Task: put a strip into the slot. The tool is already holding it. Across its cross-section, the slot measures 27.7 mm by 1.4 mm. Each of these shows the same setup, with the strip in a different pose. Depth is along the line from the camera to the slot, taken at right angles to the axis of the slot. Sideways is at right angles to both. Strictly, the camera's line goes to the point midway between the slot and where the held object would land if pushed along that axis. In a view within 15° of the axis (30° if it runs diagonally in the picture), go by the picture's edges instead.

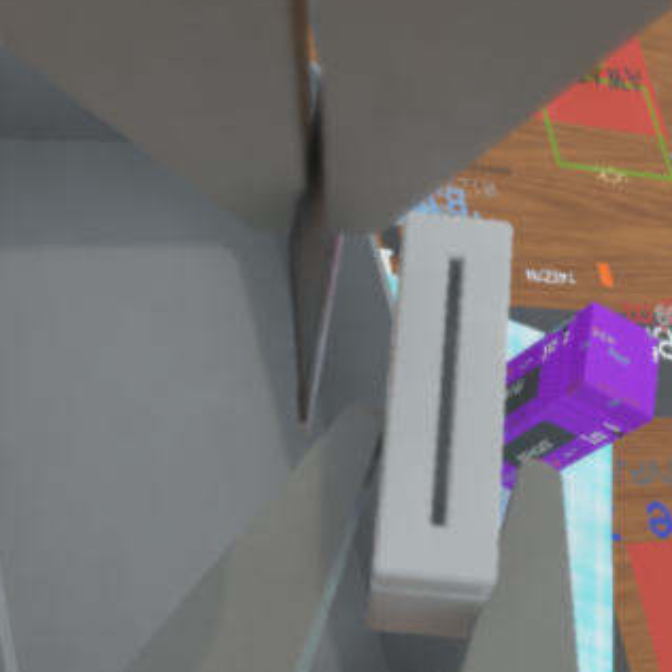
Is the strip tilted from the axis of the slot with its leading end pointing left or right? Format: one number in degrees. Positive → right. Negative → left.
1

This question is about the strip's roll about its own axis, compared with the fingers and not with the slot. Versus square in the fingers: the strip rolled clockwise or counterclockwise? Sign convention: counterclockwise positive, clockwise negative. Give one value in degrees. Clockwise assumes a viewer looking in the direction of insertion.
-8

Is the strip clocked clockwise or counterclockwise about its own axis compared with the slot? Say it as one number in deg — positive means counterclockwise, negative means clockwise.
-3

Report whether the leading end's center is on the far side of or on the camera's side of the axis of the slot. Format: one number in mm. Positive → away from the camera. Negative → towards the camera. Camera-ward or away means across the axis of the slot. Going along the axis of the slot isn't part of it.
5.9

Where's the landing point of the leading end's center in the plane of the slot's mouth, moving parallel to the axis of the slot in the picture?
[326, 316]

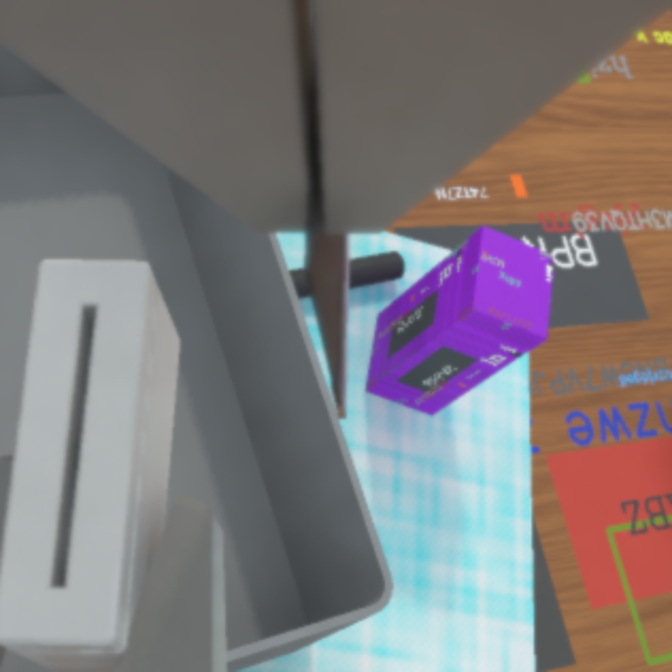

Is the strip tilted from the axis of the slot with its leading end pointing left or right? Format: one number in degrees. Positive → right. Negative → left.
2

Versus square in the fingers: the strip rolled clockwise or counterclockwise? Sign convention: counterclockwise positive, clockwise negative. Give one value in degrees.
0

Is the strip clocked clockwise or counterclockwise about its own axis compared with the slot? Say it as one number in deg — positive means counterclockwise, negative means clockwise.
1

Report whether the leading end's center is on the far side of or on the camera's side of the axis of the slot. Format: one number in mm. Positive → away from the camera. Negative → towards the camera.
4.1

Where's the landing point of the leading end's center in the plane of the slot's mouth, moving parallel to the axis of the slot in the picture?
[345, 295]

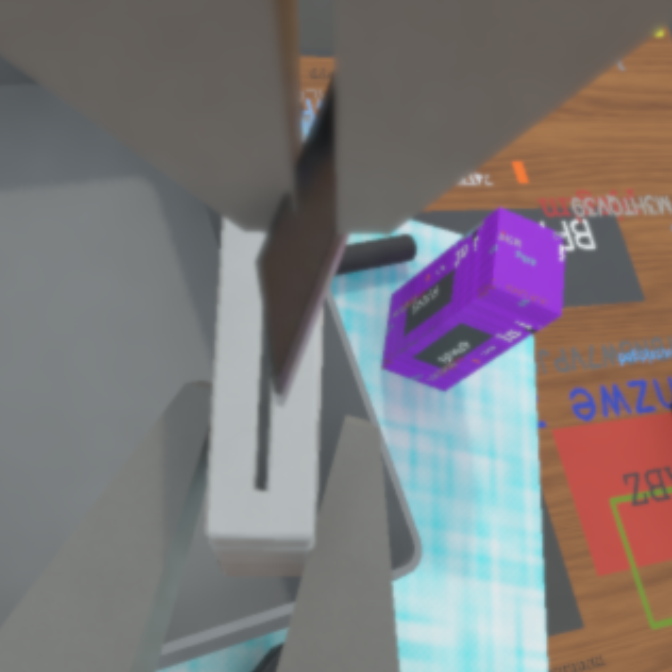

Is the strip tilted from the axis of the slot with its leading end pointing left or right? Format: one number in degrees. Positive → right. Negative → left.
0

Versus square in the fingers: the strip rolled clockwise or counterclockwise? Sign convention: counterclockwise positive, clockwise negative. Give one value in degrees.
-19

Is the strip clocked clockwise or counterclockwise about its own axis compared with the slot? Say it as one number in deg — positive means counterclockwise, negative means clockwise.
-19

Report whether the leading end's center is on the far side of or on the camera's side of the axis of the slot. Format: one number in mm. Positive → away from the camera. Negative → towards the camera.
2.4

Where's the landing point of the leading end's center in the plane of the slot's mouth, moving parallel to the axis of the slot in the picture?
[329, 336]

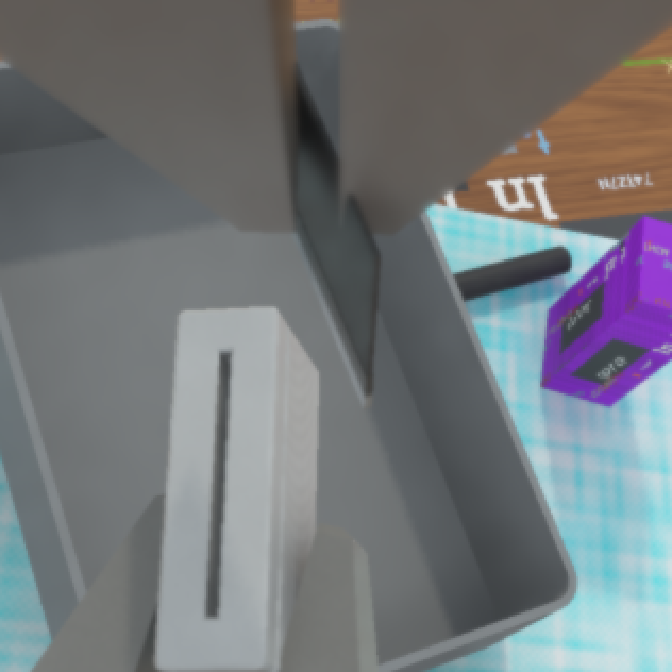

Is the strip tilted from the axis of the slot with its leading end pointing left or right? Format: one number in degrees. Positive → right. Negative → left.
-11

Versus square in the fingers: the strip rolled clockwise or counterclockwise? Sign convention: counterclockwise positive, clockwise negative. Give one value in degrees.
22

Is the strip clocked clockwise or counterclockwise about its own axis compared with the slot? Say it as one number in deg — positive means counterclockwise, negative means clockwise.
22

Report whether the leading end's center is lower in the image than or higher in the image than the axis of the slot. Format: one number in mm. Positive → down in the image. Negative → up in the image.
-16.0

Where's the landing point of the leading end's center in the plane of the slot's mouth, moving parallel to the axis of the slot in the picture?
[340, 326]

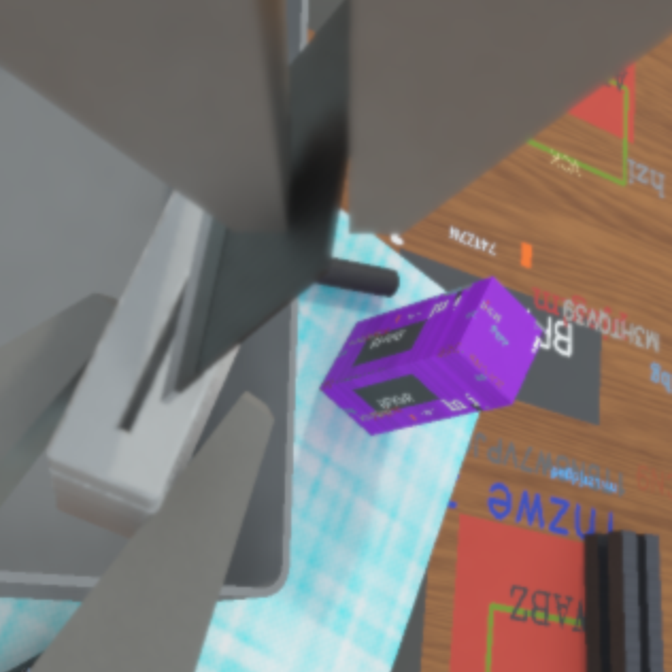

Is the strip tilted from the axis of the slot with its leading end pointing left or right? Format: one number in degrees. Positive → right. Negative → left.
-16

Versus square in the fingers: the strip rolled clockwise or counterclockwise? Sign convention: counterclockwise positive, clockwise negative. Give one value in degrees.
-8

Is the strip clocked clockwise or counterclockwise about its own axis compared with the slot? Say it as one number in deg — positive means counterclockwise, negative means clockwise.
11

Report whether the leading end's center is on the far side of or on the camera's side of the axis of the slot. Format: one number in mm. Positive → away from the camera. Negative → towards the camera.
2.2

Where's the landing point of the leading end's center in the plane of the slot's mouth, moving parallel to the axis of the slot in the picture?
[192, 281]

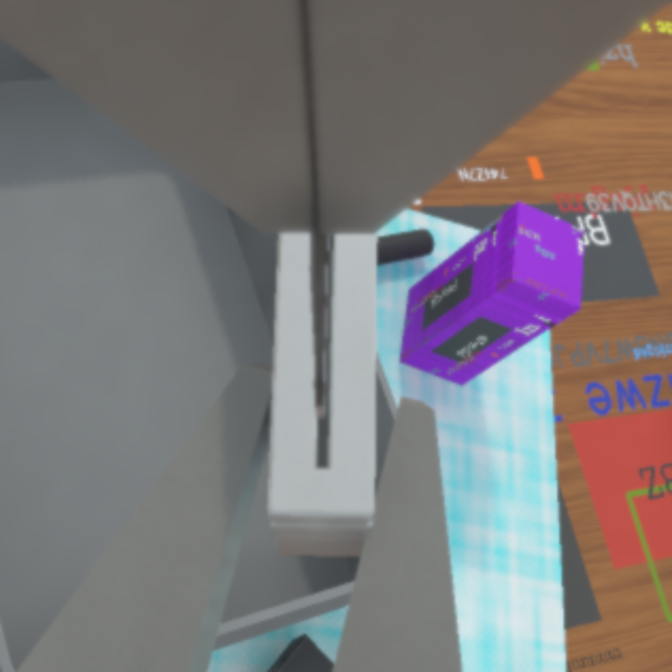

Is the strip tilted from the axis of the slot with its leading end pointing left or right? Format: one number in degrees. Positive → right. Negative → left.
0

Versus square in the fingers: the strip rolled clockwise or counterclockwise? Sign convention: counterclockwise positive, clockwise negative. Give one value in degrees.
0

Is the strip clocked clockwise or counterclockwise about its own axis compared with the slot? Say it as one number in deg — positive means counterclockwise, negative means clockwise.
0

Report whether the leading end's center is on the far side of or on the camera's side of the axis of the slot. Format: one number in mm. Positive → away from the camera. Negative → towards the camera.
0.0

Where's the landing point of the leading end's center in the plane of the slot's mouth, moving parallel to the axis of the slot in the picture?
[324, 343]

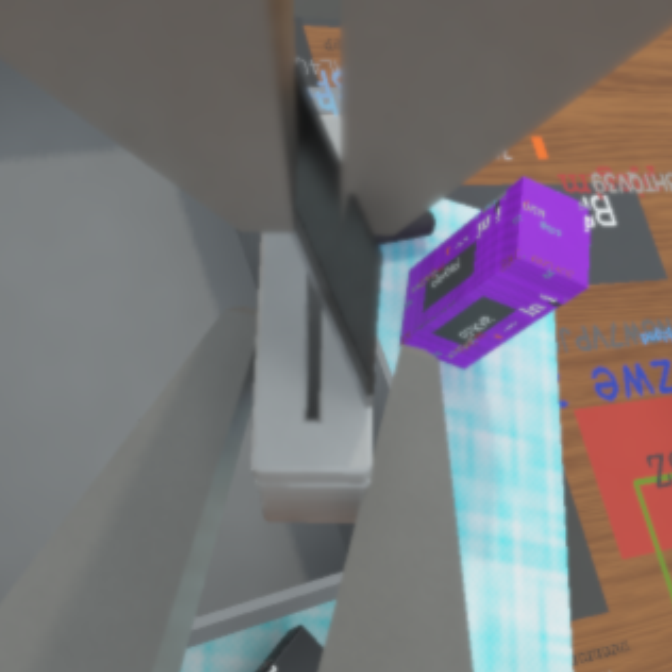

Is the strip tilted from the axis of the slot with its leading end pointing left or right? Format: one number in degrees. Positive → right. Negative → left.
0

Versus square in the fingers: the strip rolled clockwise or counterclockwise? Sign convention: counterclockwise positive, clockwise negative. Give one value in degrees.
23

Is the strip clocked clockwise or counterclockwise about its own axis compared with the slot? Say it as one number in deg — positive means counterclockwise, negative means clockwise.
23

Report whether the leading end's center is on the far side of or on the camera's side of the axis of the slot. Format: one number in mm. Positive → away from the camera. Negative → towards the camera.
-0.2

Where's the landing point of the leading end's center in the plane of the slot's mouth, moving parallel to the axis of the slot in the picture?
[316, 284]

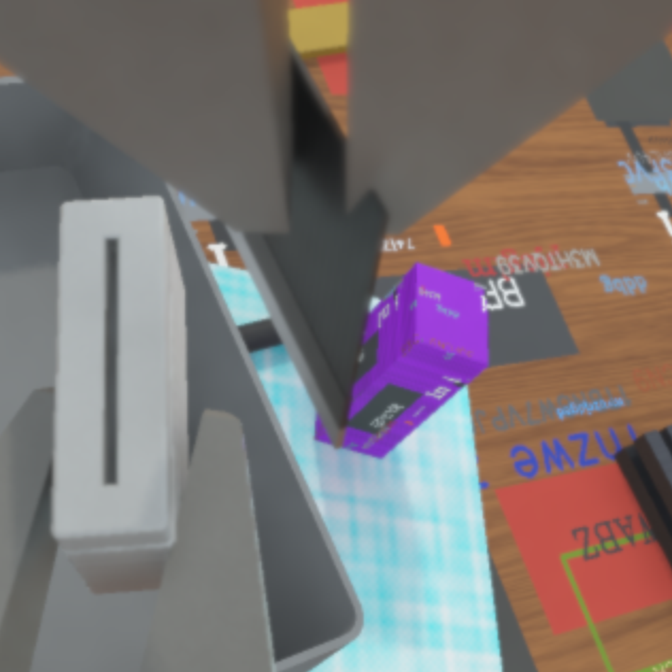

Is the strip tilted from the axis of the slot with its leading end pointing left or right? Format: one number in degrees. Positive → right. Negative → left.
-7

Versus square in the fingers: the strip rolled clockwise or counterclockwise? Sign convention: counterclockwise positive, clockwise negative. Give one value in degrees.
26

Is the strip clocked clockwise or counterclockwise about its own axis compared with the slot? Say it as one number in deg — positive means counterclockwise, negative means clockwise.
20

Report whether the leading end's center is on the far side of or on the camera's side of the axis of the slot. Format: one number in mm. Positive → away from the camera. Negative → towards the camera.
-6.8

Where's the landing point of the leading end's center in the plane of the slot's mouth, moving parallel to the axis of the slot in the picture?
[285, 372]
